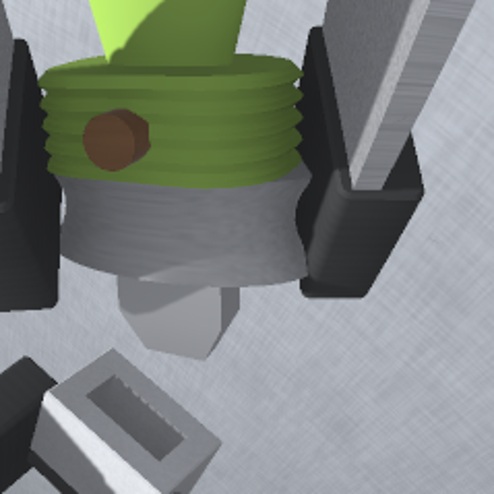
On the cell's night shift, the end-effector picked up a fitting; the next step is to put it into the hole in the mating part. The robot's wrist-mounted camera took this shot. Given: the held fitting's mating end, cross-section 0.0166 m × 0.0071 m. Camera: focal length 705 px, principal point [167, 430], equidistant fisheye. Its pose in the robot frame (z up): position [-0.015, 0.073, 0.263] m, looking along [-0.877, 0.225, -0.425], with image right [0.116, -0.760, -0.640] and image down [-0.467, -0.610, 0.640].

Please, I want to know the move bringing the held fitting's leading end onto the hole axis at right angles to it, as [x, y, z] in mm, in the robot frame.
[0.6, 1.1, 2.2]

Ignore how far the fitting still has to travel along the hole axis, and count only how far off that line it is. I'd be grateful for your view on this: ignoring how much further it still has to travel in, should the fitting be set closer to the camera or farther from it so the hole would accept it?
closer

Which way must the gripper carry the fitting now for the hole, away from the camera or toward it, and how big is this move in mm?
Toward the camera, 1.7 mm.

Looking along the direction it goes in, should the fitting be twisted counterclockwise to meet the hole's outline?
No.

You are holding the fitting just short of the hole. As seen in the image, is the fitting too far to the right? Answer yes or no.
Yes

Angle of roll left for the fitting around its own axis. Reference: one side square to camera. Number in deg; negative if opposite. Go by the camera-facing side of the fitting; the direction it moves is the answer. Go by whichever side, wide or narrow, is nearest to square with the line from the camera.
27

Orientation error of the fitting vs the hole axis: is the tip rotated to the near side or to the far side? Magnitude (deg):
11 degrees to the near side

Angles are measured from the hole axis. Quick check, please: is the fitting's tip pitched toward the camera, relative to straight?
Yes

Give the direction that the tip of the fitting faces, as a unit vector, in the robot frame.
[-0.89, -0.39, 0.23]

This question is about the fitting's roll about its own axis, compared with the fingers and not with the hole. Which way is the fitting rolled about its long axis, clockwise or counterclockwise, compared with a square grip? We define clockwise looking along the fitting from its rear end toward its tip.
Clockwise

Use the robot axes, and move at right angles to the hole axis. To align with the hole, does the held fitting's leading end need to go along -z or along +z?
+z

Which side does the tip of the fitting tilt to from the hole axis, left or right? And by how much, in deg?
24 degrees right

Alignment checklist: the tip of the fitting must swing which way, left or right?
left

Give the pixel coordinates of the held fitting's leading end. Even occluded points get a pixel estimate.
[180, 348]

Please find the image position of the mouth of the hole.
[136, 416]

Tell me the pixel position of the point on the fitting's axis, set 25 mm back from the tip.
[174, 193]

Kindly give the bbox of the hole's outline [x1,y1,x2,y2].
[85, 374, 186, 461]

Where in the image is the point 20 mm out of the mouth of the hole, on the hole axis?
[171, 339]

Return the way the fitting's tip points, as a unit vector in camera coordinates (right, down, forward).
[0.04, 0.80, 0.60]

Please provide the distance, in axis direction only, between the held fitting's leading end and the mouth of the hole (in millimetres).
17.5

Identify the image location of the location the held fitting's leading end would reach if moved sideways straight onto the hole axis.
[166, 350]

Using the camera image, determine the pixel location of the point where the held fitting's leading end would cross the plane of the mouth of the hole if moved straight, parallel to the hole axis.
[149, 414]

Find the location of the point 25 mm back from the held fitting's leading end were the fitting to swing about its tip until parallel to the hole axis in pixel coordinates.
[240, 225]
